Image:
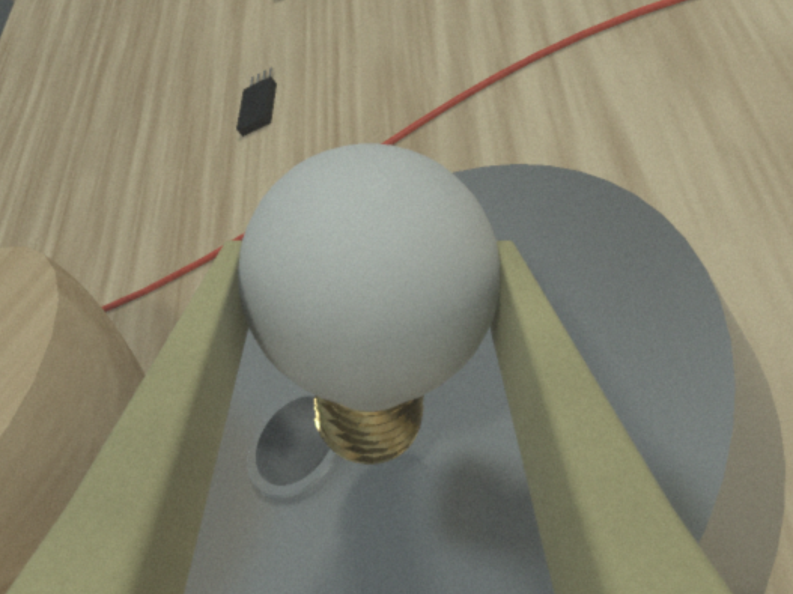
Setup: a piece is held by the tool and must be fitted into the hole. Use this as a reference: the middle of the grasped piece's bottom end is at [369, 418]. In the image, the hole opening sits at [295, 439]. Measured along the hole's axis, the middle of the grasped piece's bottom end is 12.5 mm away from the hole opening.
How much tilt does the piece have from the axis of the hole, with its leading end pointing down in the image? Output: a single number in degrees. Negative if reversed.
21

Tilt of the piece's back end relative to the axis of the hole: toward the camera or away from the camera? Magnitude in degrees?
25 degrees toward

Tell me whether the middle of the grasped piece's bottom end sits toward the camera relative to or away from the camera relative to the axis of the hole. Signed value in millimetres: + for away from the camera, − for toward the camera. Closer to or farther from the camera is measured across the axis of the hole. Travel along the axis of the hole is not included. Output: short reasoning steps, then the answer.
Leading end at [369, 418], hole at [295, 439]
Gap along the axis ≈ 12.5 mm
Pushed straight in, it lands at [408, 454]
Its miss has a component of 97.5 px toward the camera
Scale that way ≈ 4.17 px/mm
Offset = 97.5 / 4.17 = 23.4 mm
So: -23.4
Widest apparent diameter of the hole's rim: 100 px
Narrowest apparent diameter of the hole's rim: 67 px
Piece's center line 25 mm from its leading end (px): [369, 328]
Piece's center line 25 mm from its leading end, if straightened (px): [277, 335]
